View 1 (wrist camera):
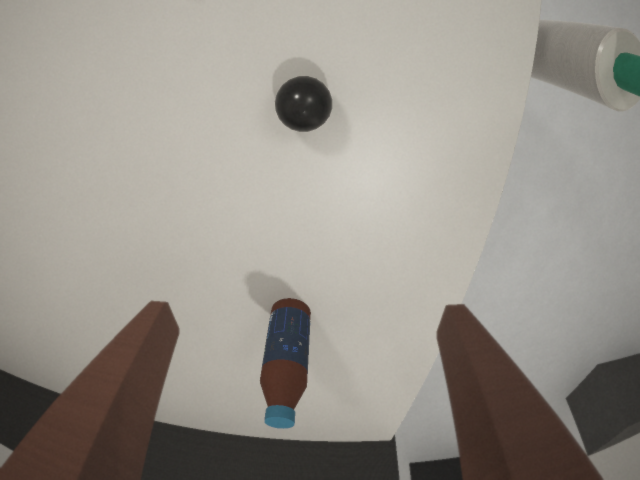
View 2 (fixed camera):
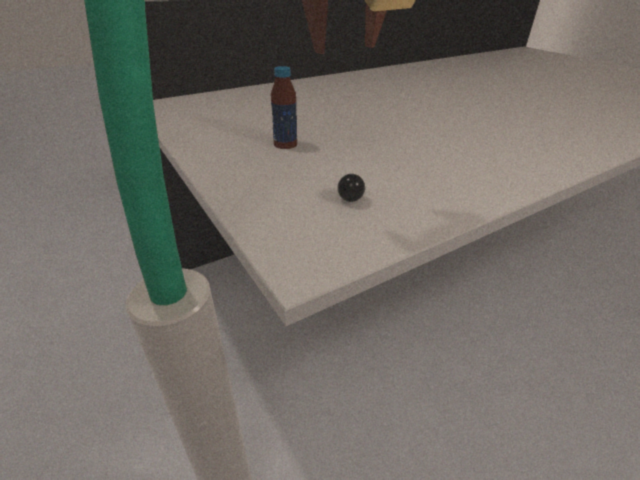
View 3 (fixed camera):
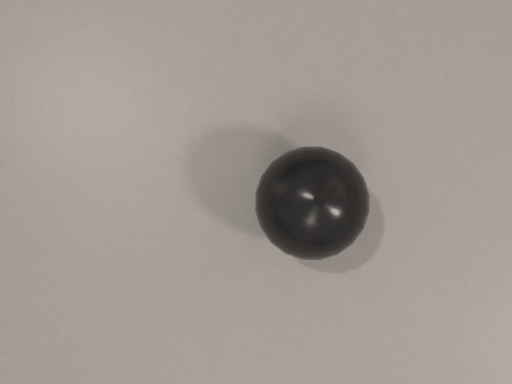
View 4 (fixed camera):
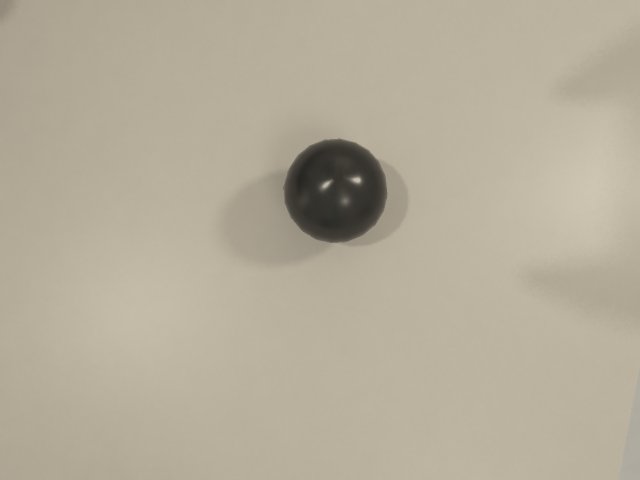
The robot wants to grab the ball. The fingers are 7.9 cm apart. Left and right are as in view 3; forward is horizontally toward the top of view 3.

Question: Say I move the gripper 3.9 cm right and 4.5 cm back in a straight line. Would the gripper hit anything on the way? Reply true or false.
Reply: false
